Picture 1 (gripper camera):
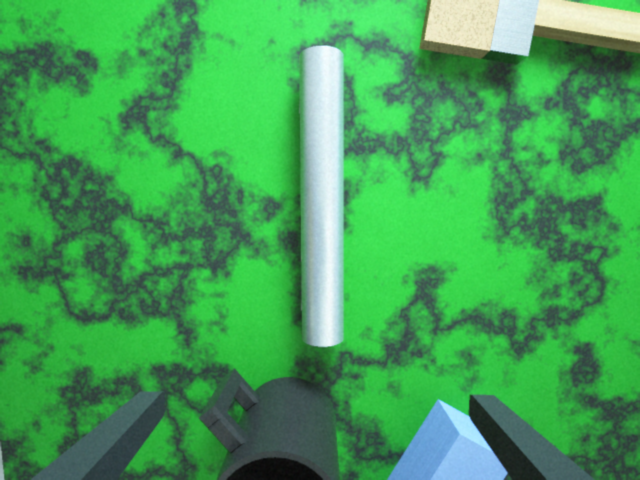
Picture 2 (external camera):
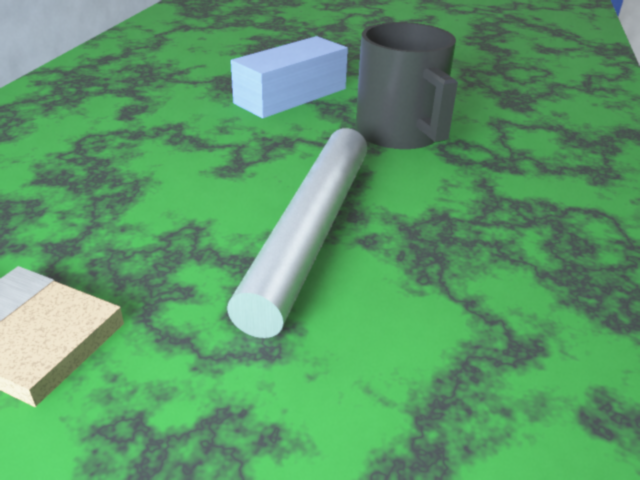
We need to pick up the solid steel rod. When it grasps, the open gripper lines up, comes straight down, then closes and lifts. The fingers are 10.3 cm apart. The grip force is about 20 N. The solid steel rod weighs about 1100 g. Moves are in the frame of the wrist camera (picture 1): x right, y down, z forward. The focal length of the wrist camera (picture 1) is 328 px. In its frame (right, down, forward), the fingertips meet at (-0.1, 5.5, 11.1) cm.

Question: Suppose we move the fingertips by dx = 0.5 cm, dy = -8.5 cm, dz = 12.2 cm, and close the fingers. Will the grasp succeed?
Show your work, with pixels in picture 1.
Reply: Open fingertips: (252, 196) and (397, 198)
Their height above the table: 0.9 cm
Way in: clear.
The fingers overlap it by 2.1 cm from their tips.
Width at the pads: 2.9 cm
Once gripped, the pads press on it head-on.
Weight: about 1100 g
Center of mass: (322, 202), 0.4 cm horizontally from the middle of where it's gripped
The pads can hold that.
Answer: Yes.
